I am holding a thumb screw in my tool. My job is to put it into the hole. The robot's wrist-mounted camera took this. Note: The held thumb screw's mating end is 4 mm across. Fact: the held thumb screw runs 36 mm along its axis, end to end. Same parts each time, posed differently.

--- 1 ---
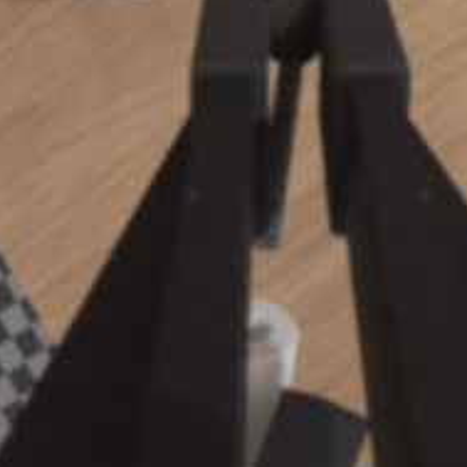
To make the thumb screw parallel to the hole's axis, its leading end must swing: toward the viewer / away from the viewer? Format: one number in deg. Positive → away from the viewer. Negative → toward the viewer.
18
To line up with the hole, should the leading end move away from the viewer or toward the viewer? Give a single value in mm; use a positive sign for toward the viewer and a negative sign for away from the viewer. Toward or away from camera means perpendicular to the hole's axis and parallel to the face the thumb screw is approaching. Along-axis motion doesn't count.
-3.0
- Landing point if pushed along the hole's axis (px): x=252, y=342

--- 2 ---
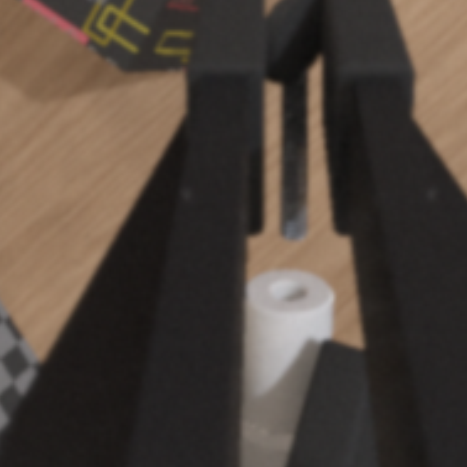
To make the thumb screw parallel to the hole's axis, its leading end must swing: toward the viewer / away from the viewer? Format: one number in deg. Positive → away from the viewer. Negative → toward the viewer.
-9
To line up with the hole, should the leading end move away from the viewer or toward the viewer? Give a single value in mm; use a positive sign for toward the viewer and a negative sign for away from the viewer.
-3.8
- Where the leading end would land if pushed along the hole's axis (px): x=291, y=304

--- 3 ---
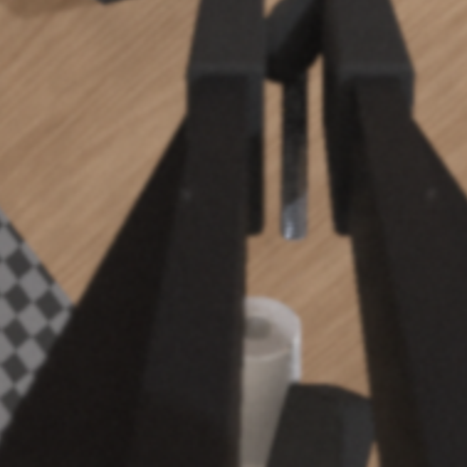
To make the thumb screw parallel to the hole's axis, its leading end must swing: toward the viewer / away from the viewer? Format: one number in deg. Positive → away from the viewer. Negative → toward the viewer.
1
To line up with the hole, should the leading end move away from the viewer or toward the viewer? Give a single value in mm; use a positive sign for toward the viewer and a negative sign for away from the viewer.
1.5
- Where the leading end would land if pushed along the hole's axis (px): x=292, y=318

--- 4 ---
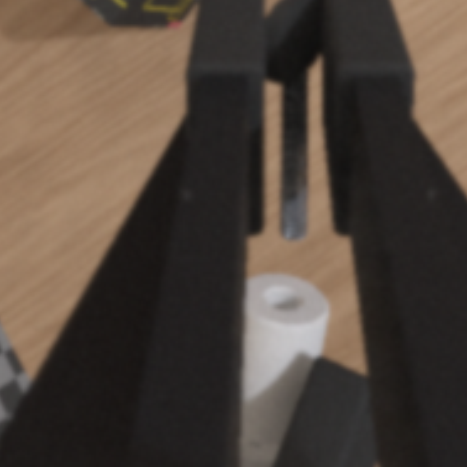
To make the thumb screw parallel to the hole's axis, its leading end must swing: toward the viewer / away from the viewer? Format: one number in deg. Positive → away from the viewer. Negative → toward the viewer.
-7
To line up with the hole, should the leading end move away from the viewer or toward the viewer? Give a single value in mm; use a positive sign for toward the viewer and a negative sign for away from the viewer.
2.0
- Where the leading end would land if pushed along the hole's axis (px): x=283, y=290

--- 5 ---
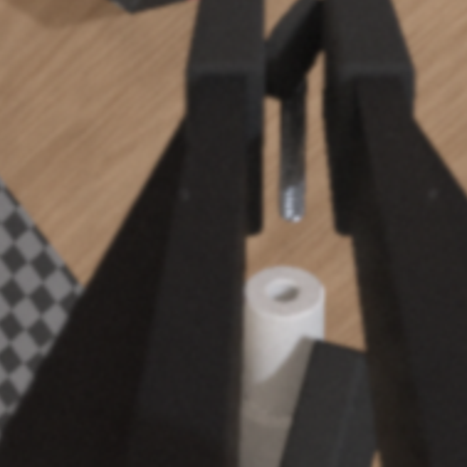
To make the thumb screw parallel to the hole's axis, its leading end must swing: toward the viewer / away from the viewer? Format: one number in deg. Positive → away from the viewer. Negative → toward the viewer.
-13
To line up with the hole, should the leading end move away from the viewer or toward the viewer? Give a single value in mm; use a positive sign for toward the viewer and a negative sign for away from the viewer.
-8.2
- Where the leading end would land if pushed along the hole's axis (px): x=290, y=325

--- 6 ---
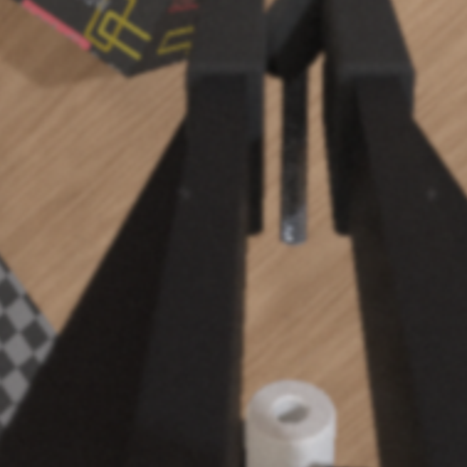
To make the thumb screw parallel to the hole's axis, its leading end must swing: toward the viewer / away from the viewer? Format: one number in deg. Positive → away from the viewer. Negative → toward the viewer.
2
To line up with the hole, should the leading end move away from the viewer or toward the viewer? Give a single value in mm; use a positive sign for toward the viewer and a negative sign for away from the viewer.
-1.3
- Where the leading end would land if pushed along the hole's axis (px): x=291, y=416

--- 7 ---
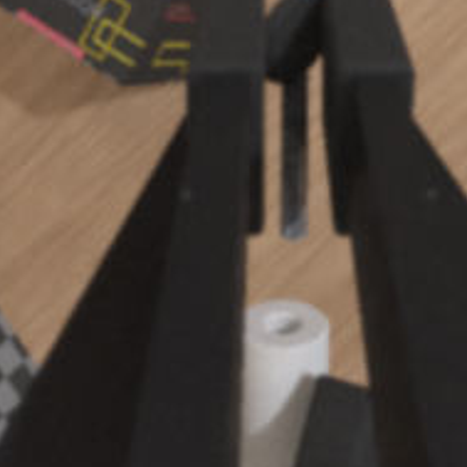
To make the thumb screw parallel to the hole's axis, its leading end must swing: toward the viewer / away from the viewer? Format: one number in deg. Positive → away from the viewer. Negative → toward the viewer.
-8
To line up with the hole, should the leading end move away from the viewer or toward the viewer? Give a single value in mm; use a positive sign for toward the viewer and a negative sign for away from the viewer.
1.4
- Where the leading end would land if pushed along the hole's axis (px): x=293, y=317

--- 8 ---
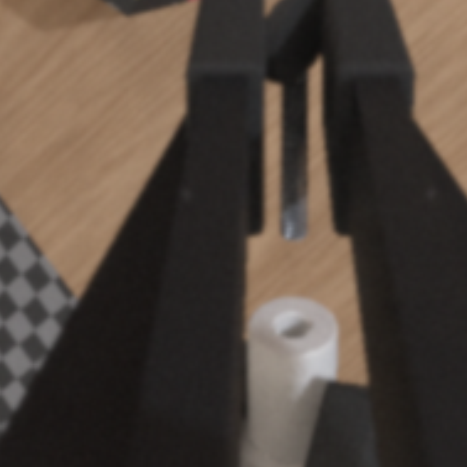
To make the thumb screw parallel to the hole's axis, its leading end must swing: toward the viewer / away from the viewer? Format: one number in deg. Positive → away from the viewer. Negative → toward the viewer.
0
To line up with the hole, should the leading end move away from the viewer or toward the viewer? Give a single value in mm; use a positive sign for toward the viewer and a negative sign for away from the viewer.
0.0
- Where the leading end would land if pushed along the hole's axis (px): x=292, y=324
